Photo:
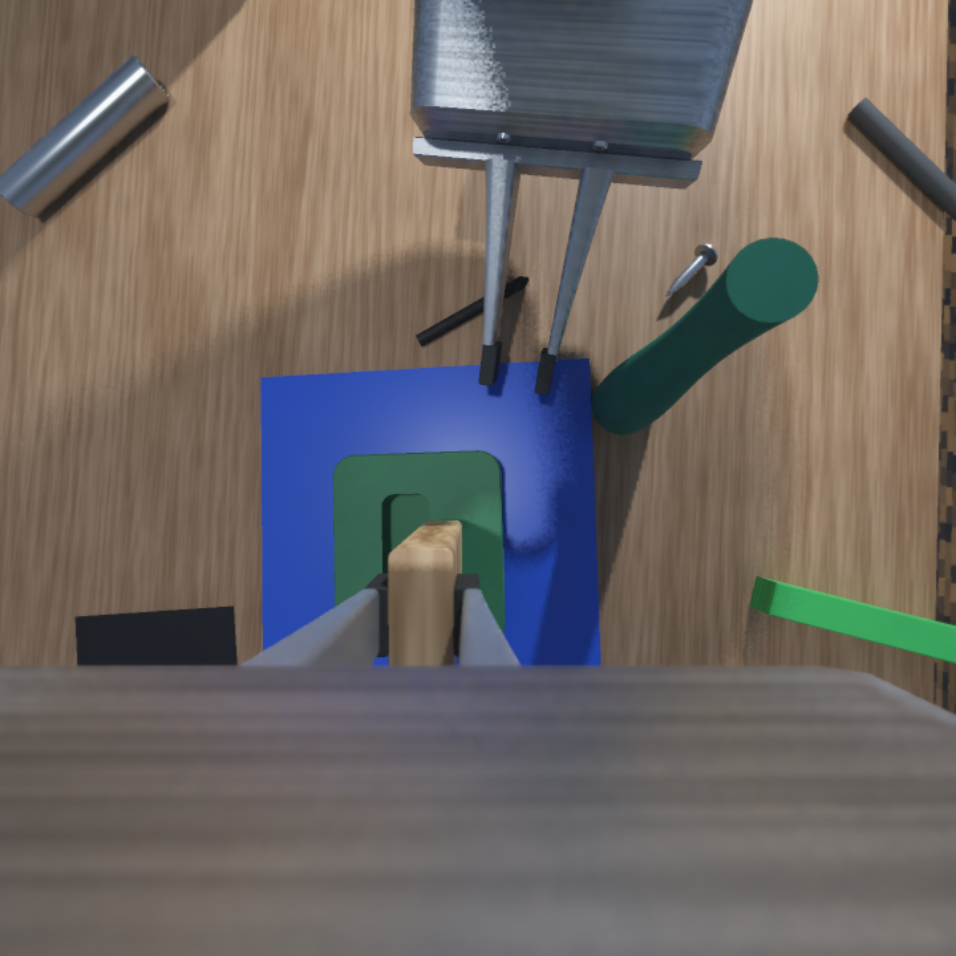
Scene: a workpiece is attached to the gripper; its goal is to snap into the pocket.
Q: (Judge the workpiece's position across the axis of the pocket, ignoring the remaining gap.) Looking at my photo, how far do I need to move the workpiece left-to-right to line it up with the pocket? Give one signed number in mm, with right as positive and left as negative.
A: -21 mm
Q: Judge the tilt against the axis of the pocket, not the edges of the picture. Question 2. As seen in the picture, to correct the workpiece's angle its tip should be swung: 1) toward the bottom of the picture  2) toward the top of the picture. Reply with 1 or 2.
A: 1
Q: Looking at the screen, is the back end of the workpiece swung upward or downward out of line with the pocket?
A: downward
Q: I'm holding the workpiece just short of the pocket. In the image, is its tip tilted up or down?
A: Up
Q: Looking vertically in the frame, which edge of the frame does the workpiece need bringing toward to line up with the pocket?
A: The top edge
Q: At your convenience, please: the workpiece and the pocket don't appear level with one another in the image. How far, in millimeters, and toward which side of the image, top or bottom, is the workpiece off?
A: Toward the bottom, 9 mm
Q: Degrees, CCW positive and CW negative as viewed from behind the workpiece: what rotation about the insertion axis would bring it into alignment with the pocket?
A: 1.6°
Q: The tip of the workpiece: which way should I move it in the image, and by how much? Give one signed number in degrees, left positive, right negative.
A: -5.2°
